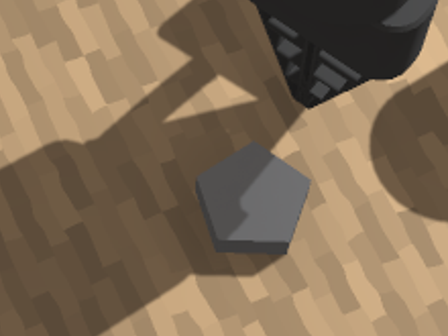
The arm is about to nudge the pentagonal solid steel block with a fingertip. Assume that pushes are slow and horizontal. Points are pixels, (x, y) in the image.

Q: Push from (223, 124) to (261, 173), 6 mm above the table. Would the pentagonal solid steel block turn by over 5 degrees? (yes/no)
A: yes

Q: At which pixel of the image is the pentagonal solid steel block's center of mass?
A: (252, 202)

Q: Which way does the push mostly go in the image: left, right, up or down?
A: down
